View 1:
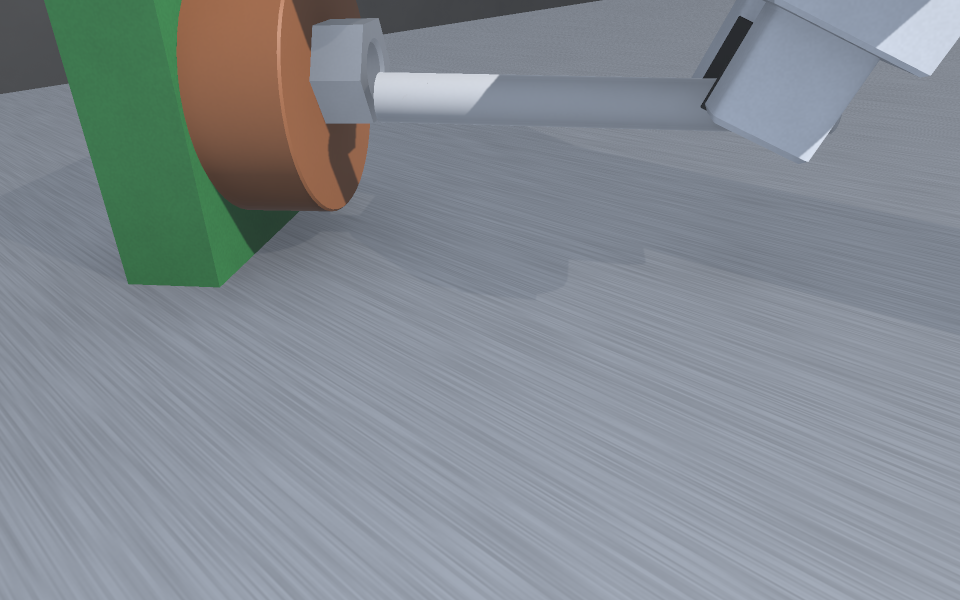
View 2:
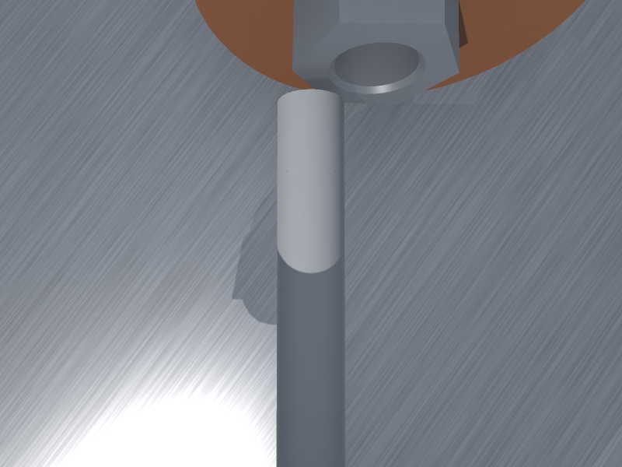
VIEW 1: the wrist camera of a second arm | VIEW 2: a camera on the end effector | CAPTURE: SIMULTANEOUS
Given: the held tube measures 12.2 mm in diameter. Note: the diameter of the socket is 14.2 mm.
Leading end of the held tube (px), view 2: (310, 104)
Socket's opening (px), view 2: (375, 71)

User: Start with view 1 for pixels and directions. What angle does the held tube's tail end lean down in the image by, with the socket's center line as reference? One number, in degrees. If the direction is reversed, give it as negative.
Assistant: 2

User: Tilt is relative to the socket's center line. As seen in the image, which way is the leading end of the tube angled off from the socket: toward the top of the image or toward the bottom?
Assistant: top
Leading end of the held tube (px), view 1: (380, 97)
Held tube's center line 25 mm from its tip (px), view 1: (477, 99)
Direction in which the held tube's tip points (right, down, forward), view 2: [0.00, -1.00, 0.03]
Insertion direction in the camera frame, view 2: [0.02, -1.00, 0.06]
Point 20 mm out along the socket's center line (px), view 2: (374, 188)

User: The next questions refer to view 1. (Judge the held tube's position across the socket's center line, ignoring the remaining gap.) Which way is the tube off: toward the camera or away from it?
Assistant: Toward the camera, 9.9 mm.

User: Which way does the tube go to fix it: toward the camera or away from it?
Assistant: Away from the camera, 9.9 mm.
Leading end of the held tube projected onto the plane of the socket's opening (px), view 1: (366, 97)

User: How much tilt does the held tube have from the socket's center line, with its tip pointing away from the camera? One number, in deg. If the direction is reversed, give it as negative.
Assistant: -1
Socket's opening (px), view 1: (376, 70)
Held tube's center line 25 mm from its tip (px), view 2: (310, 240)
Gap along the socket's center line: 3.7 mm
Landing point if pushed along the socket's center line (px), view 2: (311, 84)

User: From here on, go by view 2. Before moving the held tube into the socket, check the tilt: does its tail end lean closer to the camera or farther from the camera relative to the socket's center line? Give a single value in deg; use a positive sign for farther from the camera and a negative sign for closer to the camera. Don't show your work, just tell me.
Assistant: 2

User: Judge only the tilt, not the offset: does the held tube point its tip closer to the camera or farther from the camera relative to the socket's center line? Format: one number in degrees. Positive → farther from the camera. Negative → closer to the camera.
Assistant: -2

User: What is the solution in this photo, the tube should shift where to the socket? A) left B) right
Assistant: B
